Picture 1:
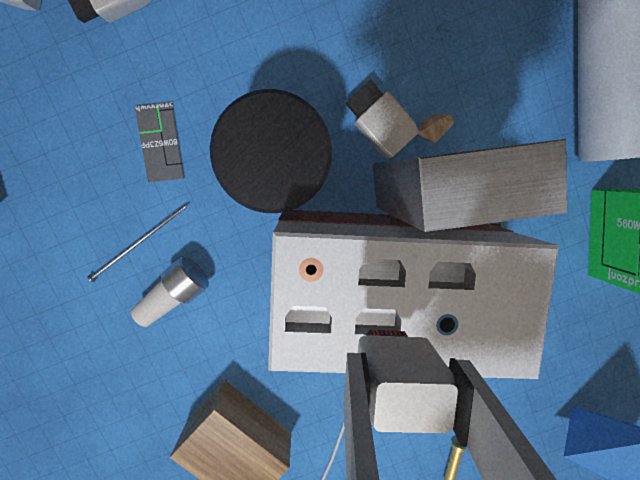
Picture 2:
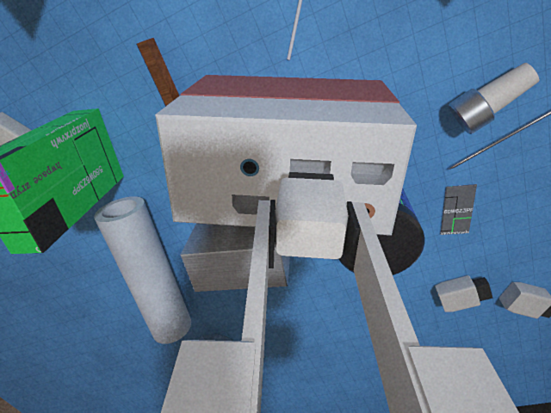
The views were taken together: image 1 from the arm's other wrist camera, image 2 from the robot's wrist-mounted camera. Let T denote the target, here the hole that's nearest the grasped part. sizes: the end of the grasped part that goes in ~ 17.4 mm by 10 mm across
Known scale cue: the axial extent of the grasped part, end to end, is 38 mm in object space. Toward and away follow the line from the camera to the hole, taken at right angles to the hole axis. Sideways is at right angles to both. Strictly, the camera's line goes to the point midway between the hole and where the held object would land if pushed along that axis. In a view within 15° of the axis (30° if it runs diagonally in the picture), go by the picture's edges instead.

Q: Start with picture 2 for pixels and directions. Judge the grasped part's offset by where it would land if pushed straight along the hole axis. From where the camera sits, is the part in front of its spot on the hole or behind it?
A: in front
